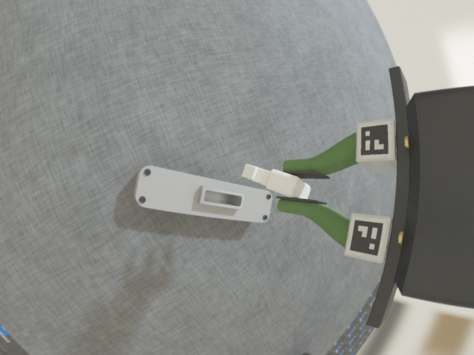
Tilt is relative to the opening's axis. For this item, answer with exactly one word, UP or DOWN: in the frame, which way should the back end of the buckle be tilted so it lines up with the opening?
UP
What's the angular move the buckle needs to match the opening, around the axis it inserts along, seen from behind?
4 degrees counterclockwise
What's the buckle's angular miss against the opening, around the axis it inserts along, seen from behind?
4 degrees clockwise
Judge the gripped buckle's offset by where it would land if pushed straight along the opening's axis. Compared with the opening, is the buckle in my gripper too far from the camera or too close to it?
It's too close to the camera.
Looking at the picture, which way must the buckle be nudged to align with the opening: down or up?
Down
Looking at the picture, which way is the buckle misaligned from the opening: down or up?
Up
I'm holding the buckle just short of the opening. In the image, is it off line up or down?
up
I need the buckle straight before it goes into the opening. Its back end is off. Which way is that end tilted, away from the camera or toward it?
Away from the camera.
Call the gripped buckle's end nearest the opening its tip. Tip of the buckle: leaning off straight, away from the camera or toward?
Toward
